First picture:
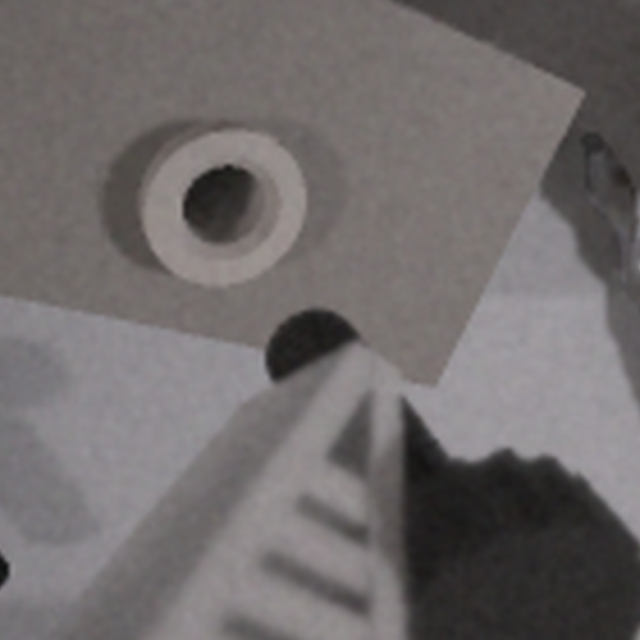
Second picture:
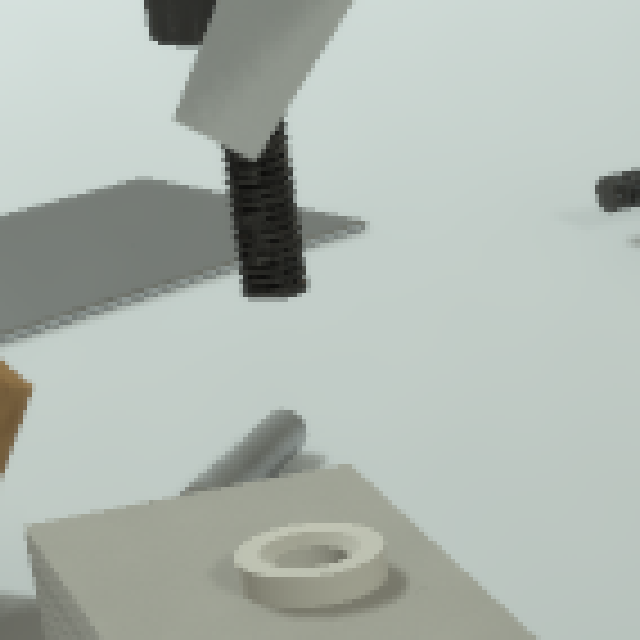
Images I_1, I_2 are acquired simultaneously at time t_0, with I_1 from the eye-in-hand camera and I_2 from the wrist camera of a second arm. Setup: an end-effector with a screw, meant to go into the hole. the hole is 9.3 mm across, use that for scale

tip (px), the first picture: (310, 350)
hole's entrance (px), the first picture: (226, 210)
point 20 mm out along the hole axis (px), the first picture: (274, 286)
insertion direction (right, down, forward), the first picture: [-0.44, -0.58, 0.68]
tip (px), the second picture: (275, 291)
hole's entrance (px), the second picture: (309, 549)
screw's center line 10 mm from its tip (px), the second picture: (263, 206)
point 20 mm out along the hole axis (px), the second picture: (287, 391)
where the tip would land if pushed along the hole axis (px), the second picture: (311, 549)
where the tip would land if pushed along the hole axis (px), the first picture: (224, 211)
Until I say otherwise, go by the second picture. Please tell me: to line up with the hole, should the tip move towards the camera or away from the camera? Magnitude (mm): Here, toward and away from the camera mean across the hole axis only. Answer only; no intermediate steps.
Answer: 0 mm
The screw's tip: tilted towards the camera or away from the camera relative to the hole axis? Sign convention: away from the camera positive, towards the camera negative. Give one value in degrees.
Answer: -0.6
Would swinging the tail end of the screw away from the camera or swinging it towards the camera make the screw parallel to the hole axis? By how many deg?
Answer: 0.6° towards
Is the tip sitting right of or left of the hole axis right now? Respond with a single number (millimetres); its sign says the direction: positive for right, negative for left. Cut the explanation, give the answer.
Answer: 0
